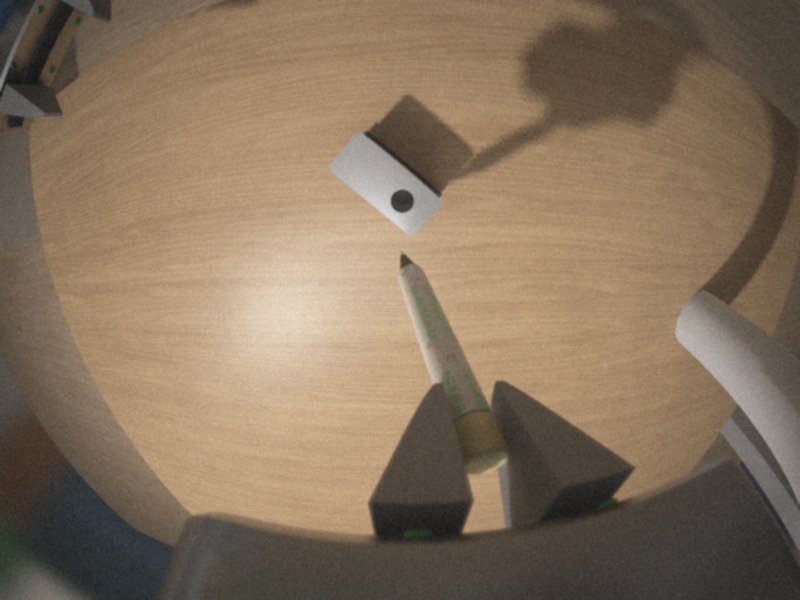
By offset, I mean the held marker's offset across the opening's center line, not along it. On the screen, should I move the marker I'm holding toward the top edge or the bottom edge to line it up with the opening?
top
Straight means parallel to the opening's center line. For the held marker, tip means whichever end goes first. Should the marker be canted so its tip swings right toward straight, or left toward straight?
Right
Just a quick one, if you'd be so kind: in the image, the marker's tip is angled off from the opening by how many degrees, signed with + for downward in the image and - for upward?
-6°
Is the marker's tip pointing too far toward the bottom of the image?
No
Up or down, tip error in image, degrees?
Up 6°
